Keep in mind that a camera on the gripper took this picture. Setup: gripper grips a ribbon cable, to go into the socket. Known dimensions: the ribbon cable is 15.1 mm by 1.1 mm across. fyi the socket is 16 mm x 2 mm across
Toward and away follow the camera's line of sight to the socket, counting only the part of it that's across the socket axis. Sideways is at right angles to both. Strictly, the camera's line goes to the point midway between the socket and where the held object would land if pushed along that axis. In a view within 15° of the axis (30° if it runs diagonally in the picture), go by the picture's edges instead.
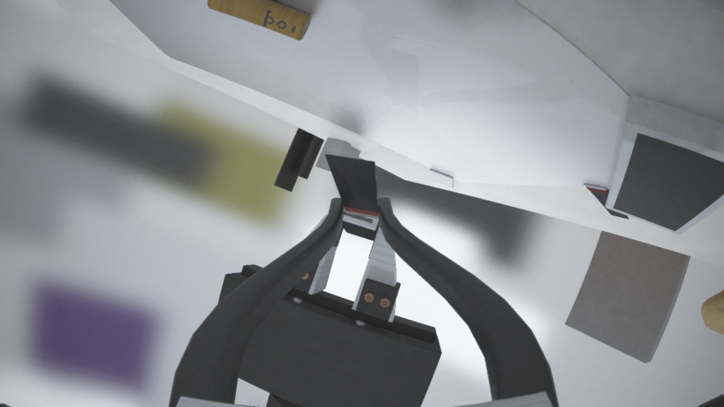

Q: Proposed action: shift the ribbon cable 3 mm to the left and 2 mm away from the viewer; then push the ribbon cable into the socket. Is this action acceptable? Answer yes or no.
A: No. Swing the ribbon cable's back end 2 deg to the left, pivoting on its tip. Twist it 7 deg clockwise, as seen from its back end. Then make that move, and slide it straight in.
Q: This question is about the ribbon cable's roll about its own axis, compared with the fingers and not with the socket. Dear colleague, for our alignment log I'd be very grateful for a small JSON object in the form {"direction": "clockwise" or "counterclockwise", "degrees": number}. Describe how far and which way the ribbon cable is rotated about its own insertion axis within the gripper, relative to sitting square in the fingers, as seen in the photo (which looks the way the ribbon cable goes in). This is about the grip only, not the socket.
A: {"direction": "clockwise", "degrees": 12}
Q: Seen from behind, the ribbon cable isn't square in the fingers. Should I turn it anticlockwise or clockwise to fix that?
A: anticlockwise
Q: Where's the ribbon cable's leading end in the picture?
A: (362, 214)
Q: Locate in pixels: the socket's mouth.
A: (356, 216)
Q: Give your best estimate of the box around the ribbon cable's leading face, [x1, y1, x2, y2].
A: [346, 211, 378, 218]
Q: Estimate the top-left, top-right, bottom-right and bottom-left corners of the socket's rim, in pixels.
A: (341, 209), (373, 219), (372, 223), (340, 213)
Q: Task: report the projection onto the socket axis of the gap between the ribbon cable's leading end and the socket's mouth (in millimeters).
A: 7
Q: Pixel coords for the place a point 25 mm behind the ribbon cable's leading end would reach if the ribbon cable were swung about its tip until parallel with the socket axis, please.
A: (356, 198)
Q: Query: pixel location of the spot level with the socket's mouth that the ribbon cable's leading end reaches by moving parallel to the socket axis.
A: (363, 218)
